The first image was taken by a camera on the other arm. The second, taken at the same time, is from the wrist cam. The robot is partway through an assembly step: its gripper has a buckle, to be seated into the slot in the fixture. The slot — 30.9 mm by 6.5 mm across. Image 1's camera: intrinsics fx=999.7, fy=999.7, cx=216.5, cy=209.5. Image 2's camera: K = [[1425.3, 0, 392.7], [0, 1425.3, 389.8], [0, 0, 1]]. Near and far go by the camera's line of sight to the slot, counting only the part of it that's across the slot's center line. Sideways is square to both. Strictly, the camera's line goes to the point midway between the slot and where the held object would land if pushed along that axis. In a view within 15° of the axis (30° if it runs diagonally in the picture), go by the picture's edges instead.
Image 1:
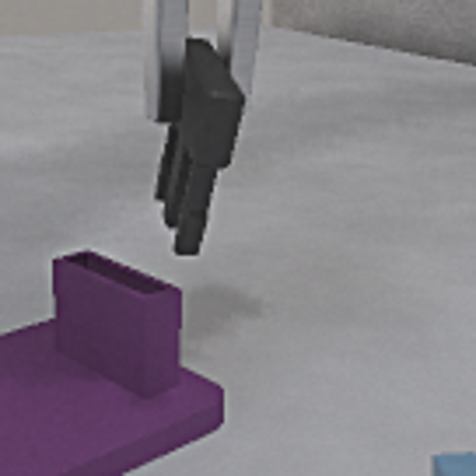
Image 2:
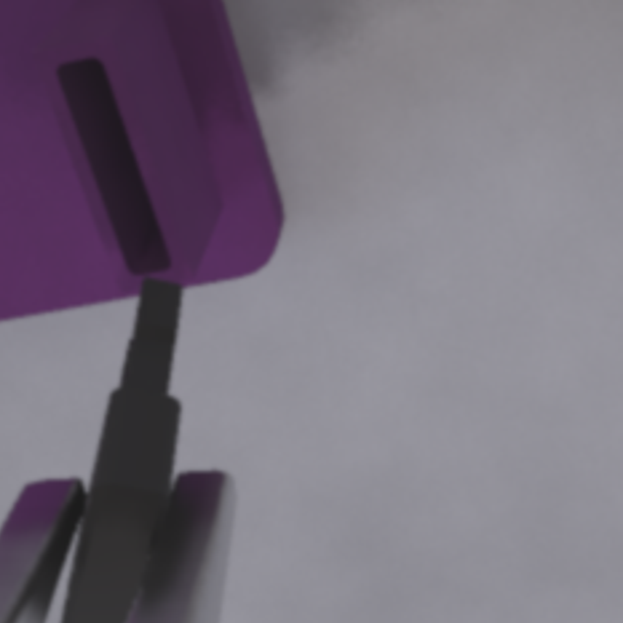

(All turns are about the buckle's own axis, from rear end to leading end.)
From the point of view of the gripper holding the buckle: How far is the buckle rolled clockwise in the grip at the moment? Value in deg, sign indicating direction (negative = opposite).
23

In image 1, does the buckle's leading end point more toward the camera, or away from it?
away
